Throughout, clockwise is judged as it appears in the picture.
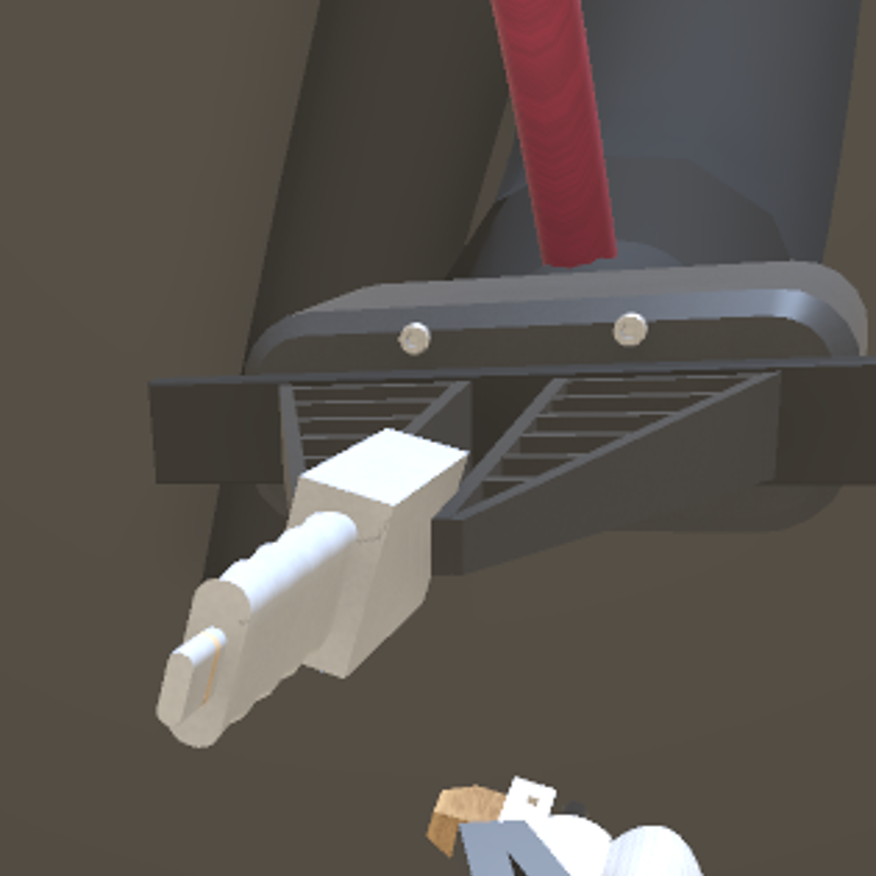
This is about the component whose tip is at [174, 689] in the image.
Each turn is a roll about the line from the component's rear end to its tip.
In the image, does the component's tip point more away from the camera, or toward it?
toward

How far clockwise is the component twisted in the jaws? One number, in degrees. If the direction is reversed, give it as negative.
17
